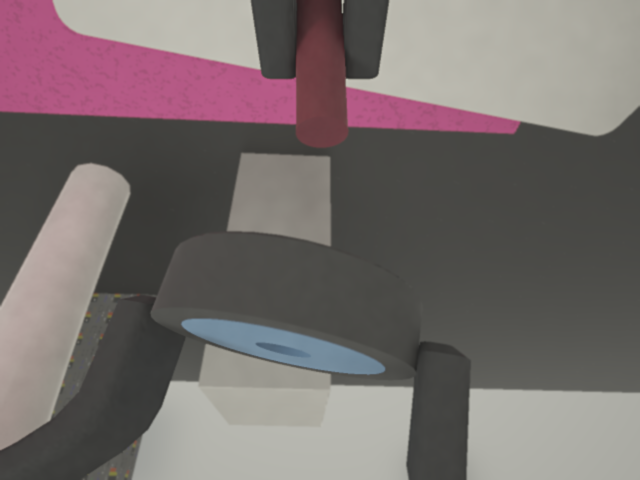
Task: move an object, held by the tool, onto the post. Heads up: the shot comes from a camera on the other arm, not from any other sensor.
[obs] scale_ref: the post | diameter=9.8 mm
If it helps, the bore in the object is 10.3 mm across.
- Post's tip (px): (322,132)
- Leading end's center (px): (298,286)
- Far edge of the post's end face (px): (321,147)
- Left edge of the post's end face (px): (295,132)
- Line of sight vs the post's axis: 55.0 degrees
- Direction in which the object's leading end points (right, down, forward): [0.20, -0.89, 0.42]
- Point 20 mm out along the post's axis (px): (324,232)
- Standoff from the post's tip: 26.6 mm
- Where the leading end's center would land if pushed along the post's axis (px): (298,166)
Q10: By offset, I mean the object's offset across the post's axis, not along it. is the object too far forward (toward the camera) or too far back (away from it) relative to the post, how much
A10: too far back, 12.1 mm
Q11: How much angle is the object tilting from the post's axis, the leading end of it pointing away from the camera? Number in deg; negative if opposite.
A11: 5.3
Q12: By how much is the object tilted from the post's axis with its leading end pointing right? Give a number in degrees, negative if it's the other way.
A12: 12.5
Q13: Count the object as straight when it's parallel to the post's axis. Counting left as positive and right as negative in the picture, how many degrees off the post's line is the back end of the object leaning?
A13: 12.5°
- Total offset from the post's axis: 13.0 mm
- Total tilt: 13.5 degrees
